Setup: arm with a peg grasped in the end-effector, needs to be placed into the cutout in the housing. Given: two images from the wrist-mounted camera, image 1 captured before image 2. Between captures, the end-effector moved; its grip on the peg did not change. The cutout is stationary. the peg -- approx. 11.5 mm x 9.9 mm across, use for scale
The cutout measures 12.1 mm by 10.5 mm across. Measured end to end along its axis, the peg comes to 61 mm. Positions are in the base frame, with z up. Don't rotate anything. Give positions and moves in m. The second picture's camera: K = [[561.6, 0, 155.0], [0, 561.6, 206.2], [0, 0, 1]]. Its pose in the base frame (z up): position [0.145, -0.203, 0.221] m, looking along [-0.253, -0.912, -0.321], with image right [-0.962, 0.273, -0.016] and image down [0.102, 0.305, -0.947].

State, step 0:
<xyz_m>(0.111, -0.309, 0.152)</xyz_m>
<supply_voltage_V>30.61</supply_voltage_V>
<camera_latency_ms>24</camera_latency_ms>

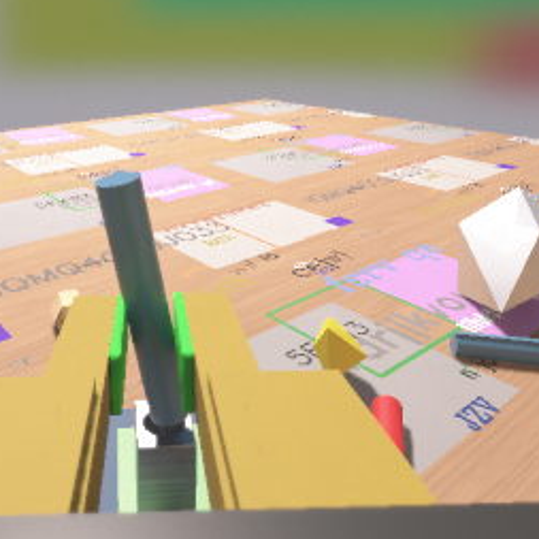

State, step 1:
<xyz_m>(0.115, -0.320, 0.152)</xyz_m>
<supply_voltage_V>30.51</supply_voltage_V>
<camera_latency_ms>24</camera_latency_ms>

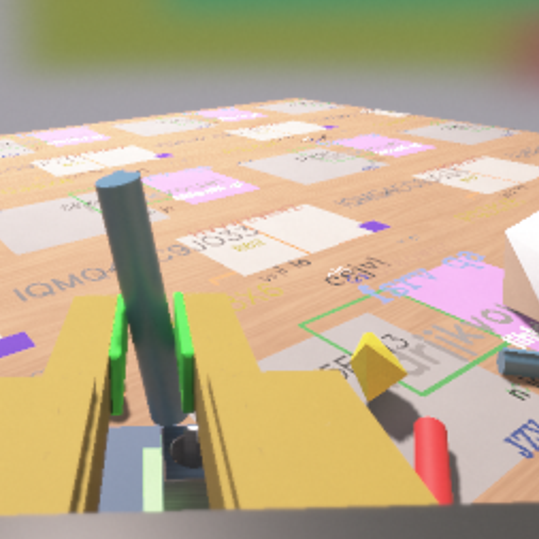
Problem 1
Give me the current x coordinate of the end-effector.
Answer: 0.115

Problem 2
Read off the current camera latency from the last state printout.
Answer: 24 ms

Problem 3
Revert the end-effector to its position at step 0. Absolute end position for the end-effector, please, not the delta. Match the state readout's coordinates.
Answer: (0.111, -0.309, 0.152)
